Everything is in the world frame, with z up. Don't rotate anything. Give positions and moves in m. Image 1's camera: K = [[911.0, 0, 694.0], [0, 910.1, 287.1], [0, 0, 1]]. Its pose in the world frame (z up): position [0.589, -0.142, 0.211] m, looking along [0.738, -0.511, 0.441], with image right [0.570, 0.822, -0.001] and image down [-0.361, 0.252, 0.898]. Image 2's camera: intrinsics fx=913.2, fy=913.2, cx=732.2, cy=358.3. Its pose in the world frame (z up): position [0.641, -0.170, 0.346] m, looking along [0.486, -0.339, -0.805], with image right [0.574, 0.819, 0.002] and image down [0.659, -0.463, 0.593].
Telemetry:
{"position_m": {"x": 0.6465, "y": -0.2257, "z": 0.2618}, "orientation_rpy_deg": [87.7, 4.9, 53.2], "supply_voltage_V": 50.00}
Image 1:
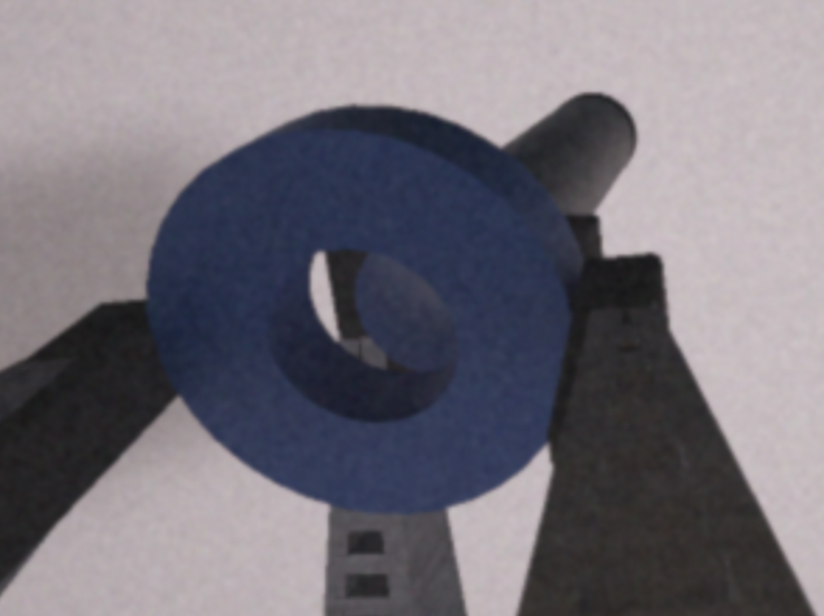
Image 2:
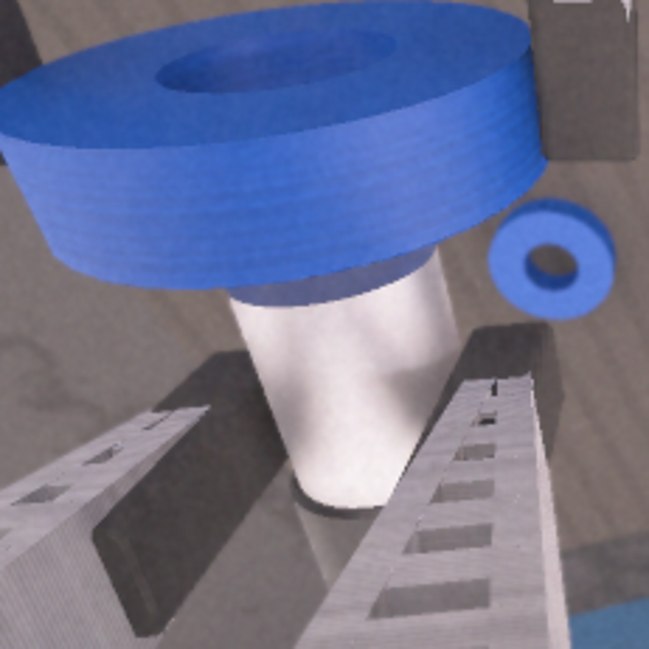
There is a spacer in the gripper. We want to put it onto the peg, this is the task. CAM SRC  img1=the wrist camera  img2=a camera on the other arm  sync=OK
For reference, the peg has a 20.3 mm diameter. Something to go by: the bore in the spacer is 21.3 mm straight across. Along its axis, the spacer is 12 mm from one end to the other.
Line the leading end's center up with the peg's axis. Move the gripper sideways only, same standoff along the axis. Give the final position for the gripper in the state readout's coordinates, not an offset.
{"x": 0.6466, "y": -0.2246, "z": 0.2658}
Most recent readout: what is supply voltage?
50.00 V
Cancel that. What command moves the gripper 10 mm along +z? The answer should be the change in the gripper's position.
{"x": 0.0000, "y": 0.0000, "z": 0.0100}
